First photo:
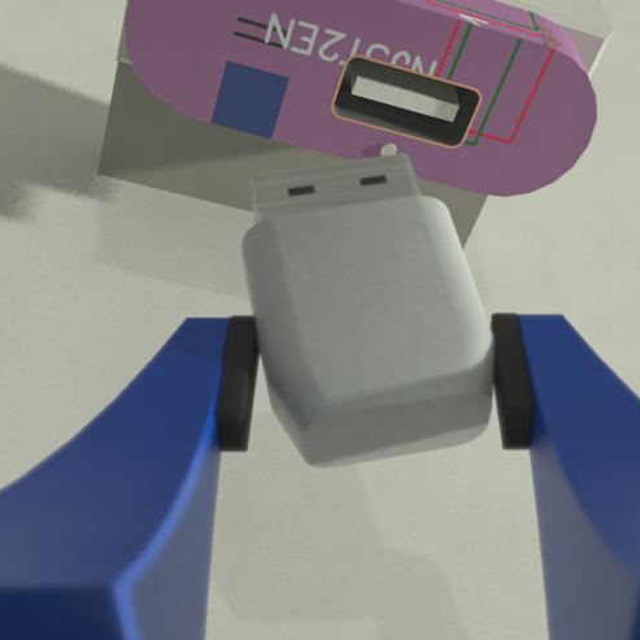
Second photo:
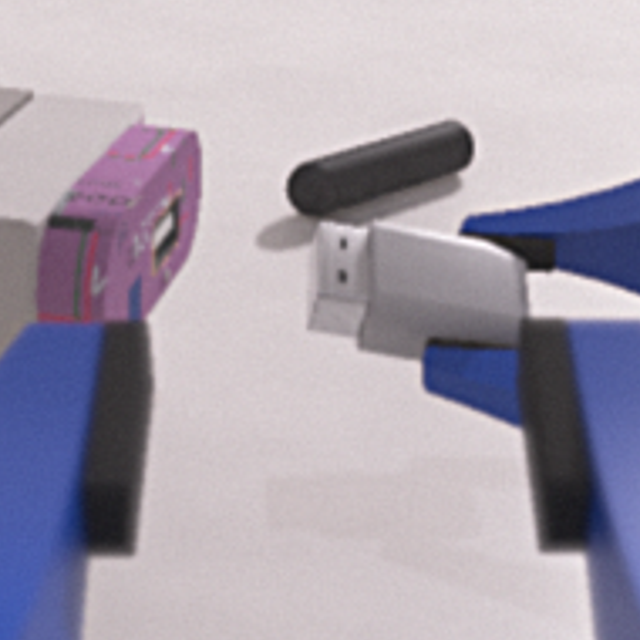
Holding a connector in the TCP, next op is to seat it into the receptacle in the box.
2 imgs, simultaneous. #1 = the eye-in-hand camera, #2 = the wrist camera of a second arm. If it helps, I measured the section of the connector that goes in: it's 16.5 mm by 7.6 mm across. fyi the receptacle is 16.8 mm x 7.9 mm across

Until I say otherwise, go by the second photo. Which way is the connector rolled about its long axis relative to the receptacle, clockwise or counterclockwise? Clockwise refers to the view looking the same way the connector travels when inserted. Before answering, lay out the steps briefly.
Across its tip, its midline runs from x=306, y=295 to x=318, y=255
Matched to the receptacle, that would run from x=307, y=299 to x=318, y=250
So it's rolled about 19° counterclockwise
Answer: counterclockwise
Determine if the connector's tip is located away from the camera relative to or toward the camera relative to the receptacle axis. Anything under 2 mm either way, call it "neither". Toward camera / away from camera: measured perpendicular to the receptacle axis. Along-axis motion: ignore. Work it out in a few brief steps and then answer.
The second photo: tip at x=312, y=275, receptacle at x=166, y=233
The first photo: tip at x=330, y=188, receptacle at x=406, y=103
Let g be the gap along the axis, d the offset away from the second photo's camera, and s the offset downward in the second photo
s ≈ 3.6 mm
In the second photo it looks 21.2 mm out along the axis: 0.98 g + 0.22 d = 21.2
In the first photo it looks -9.1 mm across the axis (right is positive): 0.67 d - 0.74 s = -9.1
Solving: g = 23.8 mm, d = -9.6 mm
Answer: toward
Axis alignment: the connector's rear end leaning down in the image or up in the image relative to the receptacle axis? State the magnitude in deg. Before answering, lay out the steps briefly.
Tip at x=312, y=275
30 mm back along its center line: x=516, y=313
If it were straight, that would be at x=524, y=299
The difference has a component of 15.6 px down in the image
At about 7.09 px/mm, that's 15.6 / 7.09 = 2.2 mm
Its rear end leans asin(2.2 / 30) = 4° that way, so its tip points up in the image
Answer: down, 4°
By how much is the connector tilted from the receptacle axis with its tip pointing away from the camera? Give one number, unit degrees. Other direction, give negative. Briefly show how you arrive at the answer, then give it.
If it were straight, the connector would be seen about 82° from end-on
It's seen about 98° from end-on
Its rear end leans 98 - 82 = 16° away from the camera, so its tip points toward the camera
Answer: -16
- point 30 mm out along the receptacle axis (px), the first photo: x=428, y=244
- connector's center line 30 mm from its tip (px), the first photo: x=396, y=426
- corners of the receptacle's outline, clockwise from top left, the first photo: x=350, y=54, x=482, y=92, x=458, y=148, x=330, y=113
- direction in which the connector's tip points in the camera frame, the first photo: [-0.21, -0.81, 0.55]
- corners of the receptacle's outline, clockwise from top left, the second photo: x=180, y=191, x=178, y=240, x=151, y=277, x=153, y=225
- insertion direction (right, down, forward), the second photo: [-0.98, -0.13, 0.13]
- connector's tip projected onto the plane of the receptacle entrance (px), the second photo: x=149, y=256
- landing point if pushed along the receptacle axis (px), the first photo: x=326, y=82
